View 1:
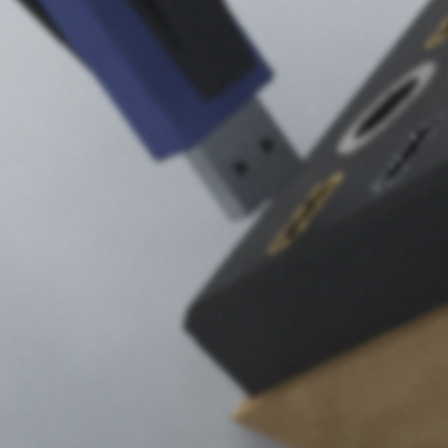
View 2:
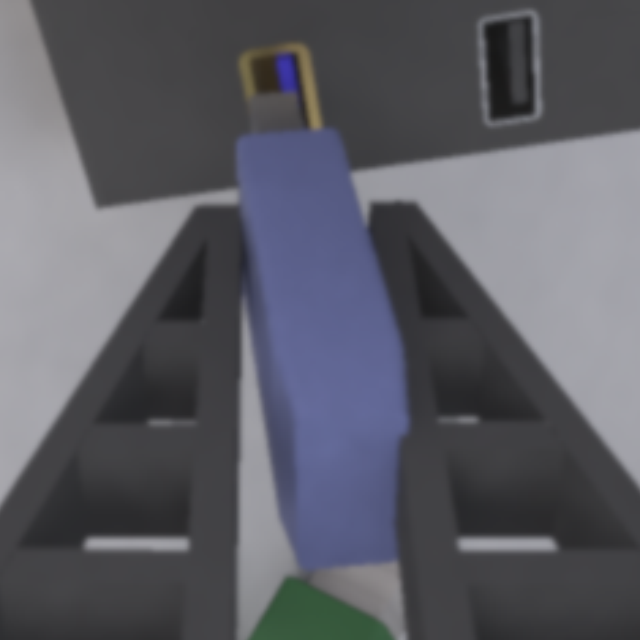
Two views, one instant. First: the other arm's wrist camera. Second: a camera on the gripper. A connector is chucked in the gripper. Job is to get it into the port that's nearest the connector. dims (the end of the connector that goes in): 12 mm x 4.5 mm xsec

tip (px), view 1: [270, 195]
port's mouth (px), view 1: [305, 213]
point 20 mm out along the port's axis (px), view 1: [199, 103]
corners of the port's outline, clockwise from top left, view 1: [317, 190], [338, 177], [292, 237], [271, 250]
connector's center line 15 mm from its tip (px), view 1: [203, 101]
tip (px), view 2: [273, 145]
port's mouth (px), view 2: [282, 104]
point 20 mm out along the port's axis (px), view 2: [291, 239]
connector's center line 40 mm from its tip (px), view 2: [333, 417]
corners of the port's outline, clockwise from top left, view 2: [248, 58], [298, 50], [315, 149], [267, 156]
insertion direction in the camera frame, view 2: [0.02, -0.69, 0.72]
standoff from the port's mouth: 5 mm
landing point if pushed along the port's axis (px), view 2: [272, 115]
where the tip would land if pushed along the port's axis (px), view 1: [295, 222]
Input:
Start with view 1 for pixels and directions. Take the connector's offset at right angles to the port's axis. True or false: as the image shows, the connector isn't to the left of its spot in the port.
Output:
False
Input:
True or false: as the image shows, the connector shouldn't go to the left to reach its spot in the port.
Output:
True
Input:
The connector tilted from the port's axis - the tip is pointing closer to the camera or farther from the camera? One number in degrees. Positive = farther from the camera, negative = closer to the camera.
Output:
0
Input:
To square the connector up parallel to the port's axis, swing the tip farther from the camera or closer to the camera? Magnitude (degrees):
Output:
0°
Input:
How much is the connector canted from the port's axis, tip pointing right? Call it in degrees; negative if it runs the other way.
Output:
-9
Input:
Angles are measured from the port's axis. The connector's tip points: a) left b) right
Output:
a
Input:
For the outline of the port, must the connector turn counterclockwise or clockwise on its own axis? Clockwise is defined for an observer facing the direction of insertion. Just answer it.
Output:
counterclockwise
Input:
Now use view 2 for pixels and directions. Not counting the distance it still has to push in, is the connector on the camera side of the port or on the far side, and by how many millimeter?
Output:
On the far side, 1 mm.
